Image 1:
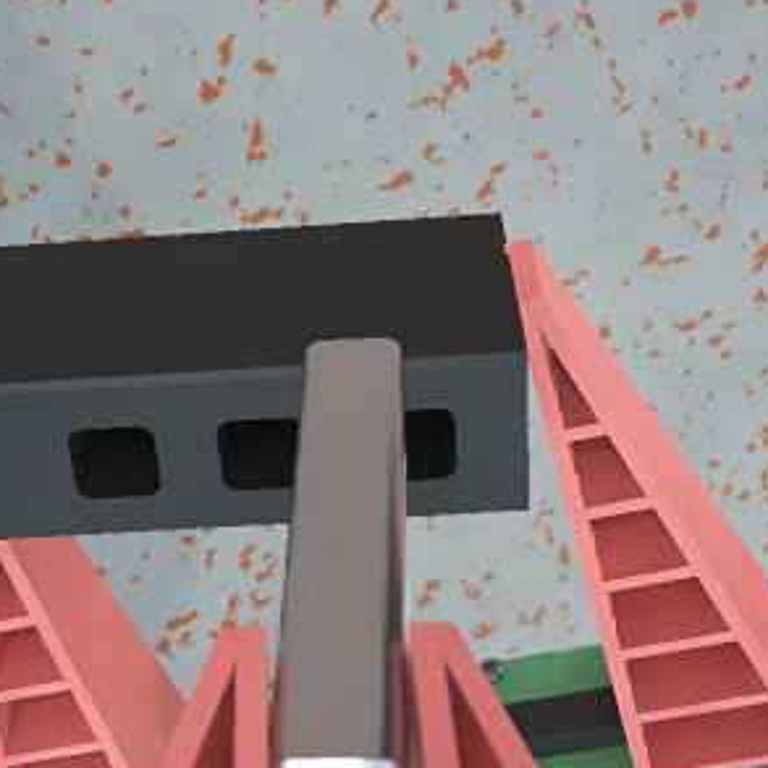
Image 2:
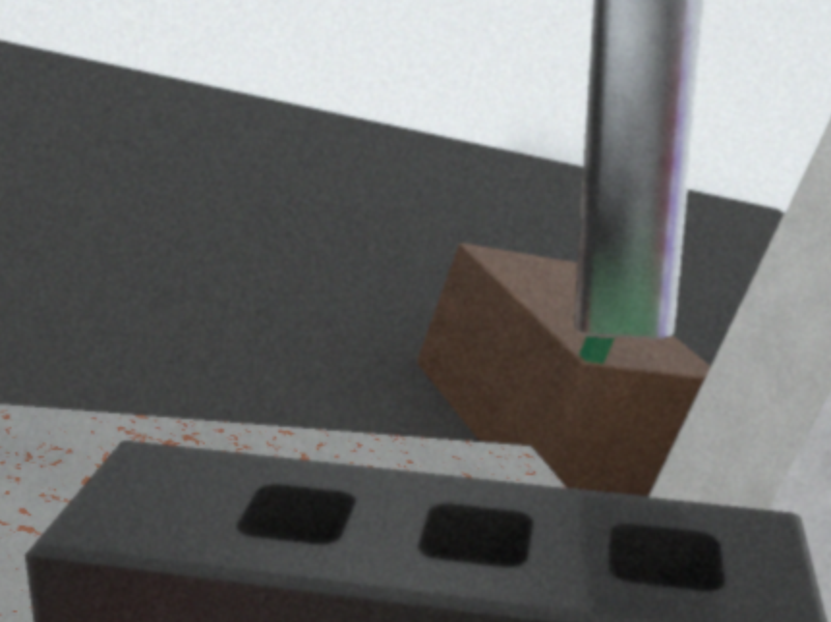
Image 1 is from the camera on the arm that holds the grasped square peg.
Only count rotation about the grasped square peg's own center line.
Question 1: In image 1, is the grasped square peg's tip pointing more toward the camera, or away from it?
away
